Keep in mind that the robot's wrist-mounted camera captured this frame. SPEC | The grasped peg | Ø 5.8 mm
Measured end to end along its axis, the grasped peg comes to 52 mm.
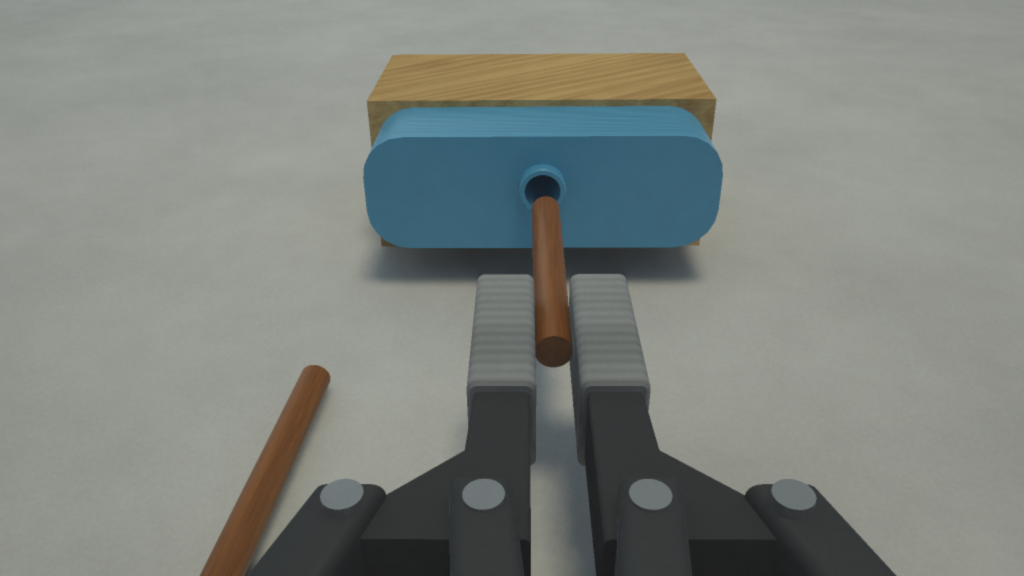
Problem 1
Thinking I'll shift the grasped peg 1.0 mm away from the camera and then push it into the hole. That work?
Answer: Yes. It's already straight, so go ahead.
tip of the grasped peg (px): (545, 209)
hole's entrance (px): (542, 191)
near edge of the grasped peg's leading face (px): (544, 196)
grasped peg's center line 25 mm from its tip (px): (548, 266)
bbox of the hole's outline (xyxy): [524, 175, 560, 208]
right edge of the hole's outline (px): (560, 190)
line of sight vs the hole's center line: 23 deg
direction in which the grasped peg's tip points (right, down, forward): [0.01, -0.50, 0.87]
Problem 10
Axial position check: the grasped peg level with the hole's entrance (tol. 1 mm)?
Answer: no
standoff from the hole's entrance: 11.4 mm
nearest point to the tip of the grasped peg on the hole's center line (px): (543, 213)
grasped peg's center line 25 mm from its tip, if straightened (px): (548, 266)
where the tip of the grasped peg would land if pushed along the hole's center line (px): (544, 187)
